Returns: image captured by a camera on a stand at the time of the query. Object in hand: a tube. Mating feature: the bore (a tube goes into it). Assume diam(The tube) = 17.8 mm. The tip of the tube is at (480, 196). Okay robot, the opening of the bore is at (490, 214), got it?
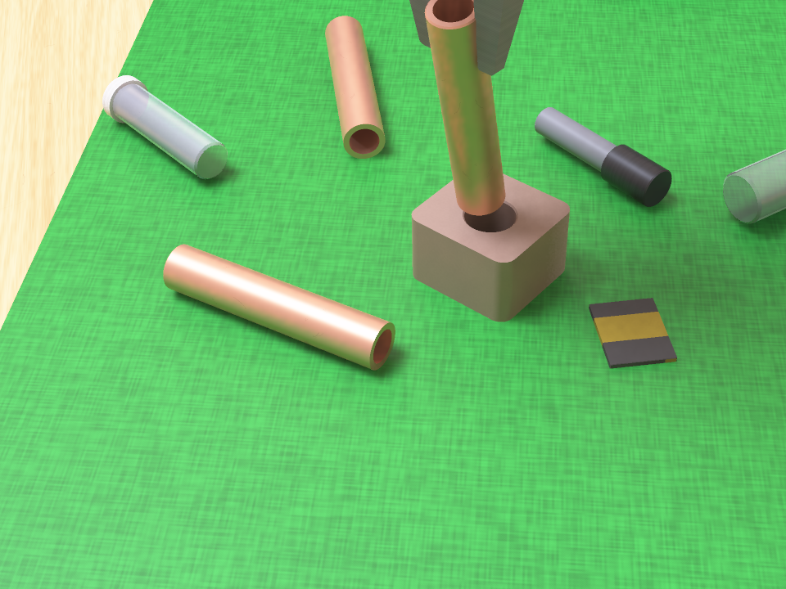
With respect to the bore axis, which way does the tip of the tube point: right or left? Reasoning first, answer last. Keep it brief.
Tip at (480, 196)
50 mm back along its center line: (466, 99)
If it were straight, that would be at (484, 78)
The difference has a component of 16.6 px left
At about 3.01 px/mm, that's 16.6 / 3.01 = 5.5 mm
Its tail end leans asin(5.5 / 50) = 6° that way, so its tip points right
Answer: right
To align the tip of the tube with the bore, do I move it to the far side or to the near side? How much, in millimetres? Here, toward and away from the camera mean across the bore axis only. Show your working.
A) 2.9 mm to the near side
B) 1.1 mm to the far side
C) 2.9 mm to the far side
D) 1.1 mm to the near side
Tip at (480, 196), bore at (490, 214)
Gap along the axis ≈ 9.3 mm
Pushed straight in, it lands at (480, 216)
Its miss has a component of 1.9 px to the near side
Scale that way ≈ 1.7 px/mm
Offset = 1.9 / 1.7 = 1.1 mm
Answer: B
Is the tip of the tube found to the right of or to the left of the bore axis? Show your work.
Tip at (480, 196), bore at (490, 214)
Gap along the axis ≈ 9.3 mm
Pushed straight in, it lands at (480, 216)
Its miss has a component of 9.8 px left
Scale that way ≈ 2.74 px/mm
Offset = 9.8 / 2.74 = 3.6 mm
Answer: left
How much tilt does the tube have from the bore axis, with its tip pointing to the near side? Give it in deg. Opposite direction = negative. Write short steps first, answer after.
If it were straight, the tube would be seen about 52° from end-on
It's seen about 40° from end-on
Its tail end leans 52 - 40 = 12° to the near side, so its tip points to the far side
Answer: -12
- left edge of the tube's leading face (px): (456, 197)
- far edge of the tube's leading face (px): (480, 177)
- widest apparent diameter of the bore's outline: 52 px
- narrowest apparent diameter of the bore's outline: 32 px
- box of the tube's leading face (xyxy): [456, 177, 505, 215]
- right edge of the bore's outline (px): (516, 215)
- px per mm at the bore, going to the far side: 1.7
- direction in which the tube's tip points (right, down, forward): [0.15, 0.58, 0.80]
